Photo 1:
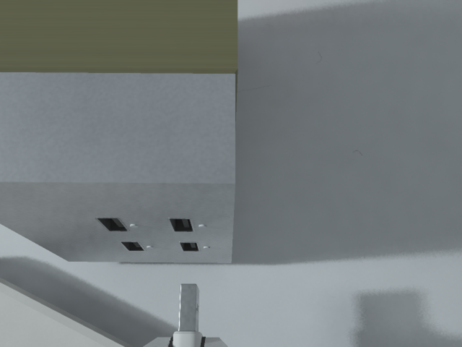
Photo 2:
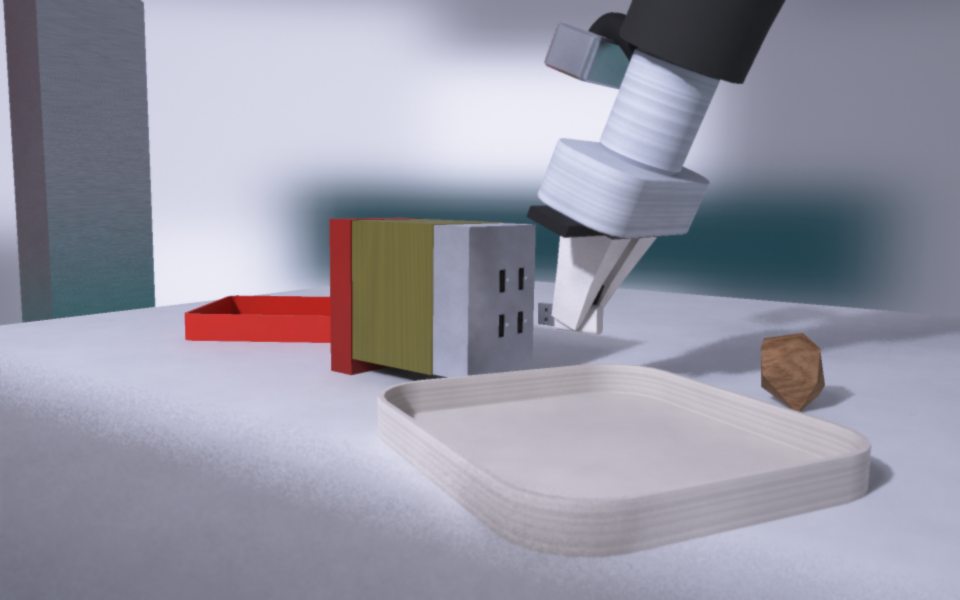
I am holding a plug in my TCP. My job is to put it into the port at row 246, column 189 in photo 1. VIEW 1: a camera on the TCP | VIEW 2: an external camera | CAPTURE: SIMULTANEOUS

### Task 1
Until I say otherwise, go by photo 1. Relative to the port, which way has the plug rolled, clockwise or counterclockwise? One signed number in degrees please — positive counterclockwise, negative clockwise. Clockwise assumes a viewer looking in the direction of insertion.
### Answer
0.0
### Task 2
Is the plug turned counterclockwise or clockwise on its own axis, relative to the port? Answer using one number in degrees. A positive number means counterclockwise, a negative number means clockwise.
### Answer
0.0
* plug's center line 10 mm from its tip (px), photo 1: (189, 324)
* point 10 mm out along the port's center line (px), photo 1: (188, 280)
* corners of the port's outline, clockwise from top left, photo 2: (517, 312), (522, 311), (522, 332), (517, 333)
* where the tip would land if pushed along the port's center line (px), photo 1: (192, 242)
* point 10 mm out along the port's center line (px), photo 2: (534, 324)
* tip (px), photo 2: (540, 313)
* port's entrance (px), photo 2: (520, 322)
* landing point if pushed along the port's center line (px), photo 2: (521, 310)
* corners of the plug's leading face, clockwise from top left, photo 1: (180, 283), (196, 283), (199, 289), (184, 289)
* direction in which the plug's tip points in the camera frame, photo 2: [-0.78, -0.09, 0.62]
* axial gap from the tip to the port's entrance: 13 mm
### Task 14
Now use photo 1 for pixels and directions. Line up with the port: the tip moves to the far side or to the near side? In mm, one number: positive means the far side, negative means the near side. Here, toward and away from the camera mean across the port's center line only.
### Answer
7
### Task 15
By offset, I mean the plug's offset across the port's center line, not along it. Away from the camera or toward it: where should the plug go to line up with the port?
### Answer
Away from it
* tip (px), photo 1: (190, 286)
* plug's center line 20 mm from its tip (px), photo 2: (570, 316)
